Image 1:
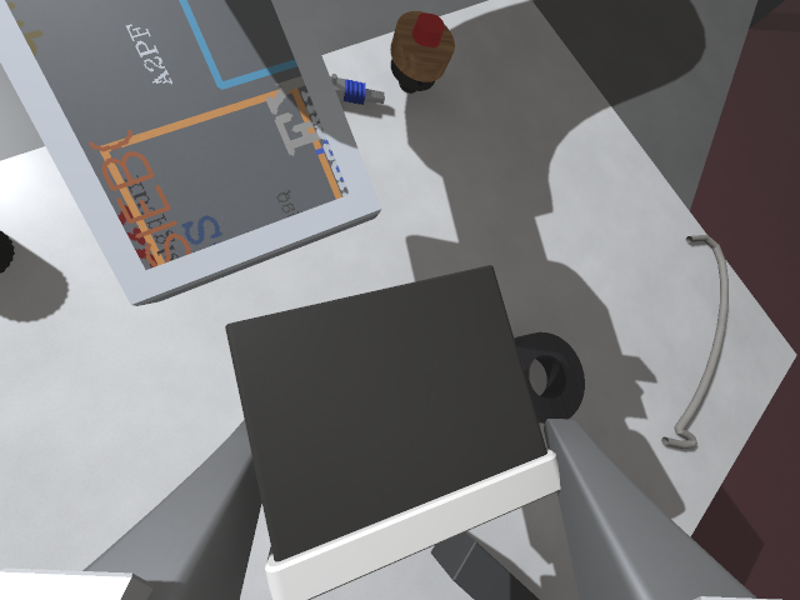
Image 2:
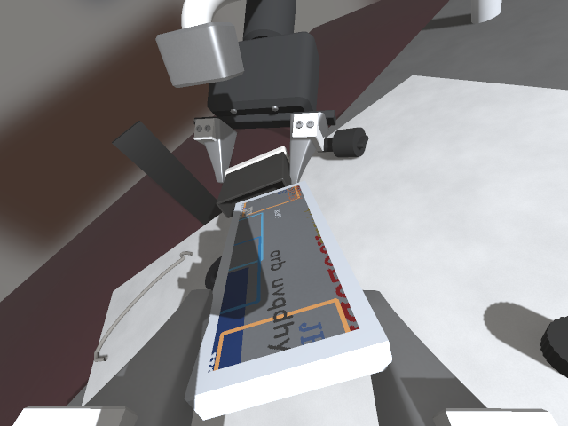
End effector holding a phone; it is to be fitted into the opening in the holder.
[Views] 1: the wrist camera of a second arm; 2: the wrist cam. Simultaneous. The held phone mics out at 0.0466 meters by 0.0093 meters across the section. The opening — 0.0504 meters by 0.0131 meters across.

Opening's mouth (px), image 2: (253, 199)
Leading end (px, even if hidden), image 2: (272, 198)
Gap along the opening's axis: 11.4 mm
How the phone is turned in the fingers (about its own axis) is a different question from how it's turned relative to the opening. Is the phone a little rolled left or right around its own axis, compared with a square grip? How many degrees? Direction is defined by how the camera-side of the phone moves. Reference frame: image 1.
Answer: Right, 17.8 deg
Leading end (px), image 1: (268, 257)
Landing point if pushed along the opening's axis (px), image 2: (273, 188)
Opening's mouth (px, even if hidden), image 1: (367, 297)
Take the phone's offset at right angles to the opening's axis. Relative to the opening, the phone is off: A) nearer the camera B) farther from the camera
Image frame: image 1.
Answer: A
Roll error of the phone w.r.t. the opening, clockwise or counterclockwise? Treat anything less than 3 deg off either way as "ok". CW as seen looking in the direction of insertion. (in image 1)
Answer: Clockwise
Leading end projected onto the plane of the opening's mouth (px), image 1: (281, 314)
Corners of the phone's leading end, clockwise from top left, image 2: (237, 203), (304, 181), (307, 192), (241, 214)
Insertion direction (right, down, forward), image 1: [0.25, 0.96, -0.09]
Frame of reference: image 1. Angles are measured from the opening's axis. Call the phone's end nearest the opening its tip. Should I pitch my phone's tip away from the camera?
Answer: No.
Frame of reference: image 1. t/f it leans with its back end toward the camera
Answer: true
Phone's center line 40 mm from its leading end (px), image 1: (170, 43)
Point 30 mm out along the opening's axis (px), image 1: (334, 167)
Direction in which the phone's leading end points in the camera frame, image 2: [-0.08, -0.42, 0.91]
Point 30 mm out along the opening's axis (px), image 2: (248, 229)
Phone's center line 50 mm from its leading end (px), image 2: (276, 237)
